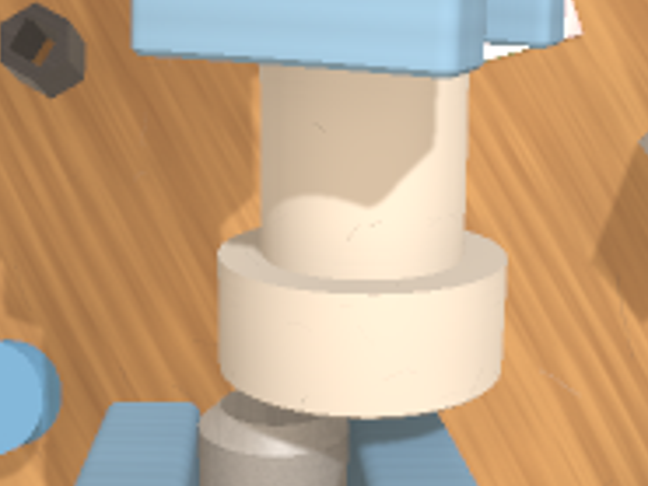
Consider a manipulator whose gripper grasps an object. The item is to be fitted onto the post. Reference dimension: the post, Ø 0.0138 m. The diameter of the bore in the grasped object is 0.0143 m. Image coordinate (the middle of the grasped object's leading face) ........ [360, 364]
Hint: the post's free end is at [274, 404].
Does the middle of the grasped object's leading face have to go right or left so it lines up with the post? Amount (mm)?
8 mm left
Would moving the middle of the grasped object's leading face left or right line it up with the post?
left
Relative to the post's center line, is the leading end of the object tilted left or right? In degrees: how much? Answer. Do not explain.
1° right
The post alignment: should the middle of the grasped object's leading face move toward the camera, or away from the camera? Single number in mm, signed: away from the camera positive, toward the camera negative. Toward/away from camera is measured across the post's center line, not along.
1
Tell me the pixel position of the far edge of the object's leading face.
[357, 320]
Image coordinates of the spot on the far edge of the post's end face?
[276, 384]
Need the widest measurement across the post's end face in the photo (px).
107
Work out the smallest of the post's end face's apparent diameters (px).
41
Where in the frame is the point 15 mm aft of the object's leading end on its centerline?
[363, 200]
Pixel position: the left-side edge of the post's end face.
[220, 402]
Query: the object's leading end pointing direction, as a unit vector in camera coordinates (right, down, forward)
[0.01, 0.96, 0.26]
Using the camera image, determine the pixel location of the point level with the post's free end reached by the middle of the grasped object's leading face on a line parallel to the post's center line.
[358, 410]
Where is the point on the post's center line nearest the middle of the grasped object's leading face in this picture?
[274, 359]
